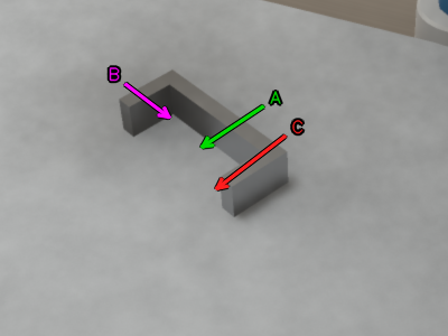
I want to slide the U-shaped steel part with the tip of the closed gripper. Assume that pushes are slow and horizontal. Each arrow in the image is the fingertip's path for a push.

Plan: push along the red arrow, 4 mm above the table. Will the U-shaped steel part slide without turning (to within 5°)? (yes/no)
no
